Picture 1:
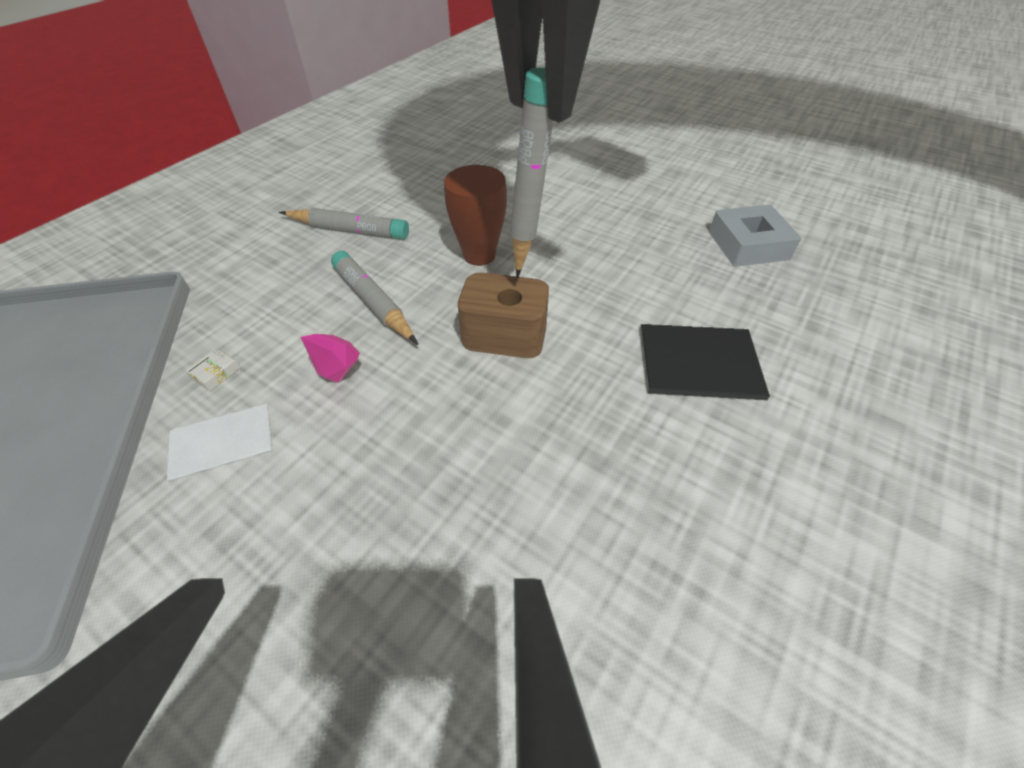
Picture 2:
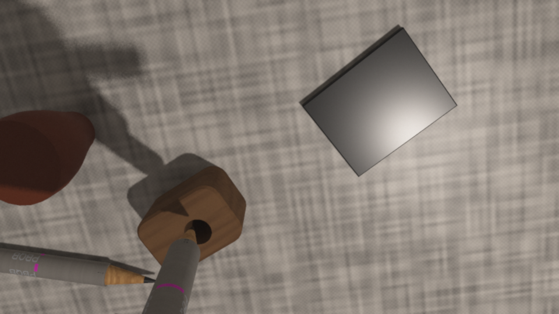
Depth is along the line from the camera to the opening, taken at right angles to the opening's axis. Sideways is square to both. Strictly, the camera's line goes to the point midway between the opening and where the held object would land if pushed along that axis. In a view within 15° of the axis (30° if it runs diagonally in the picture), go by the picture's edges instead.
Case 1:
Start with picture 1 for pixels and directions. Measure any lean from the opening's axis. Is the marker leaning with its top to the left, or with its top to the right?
Top to the right

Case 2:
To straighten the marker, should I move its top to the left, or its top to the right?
Top to the left

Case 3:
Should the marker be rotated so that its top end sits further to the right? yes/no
no

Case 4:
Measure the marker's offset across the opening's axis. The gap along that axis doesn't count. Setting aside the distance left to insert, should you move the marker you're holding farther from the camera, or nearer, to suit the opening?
Nearer

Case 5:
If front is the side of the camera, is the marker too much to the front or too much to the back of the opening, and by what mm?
Too much to the back, 5.4 mm.

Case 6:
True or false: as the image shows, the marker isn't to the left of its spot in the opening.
True

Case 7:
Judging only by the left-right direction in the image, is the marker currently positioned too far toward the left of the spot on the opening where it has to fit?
No
